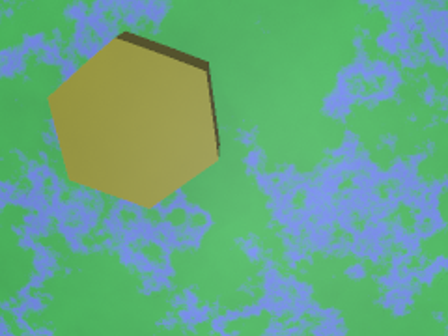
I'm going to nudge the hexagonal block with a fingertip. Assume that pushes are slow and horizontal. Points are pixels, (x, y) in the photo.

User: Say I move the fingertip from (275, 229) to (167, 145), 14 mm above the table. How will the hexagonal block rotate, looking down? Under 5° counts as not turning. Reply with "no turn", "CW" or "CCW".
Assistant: no turn
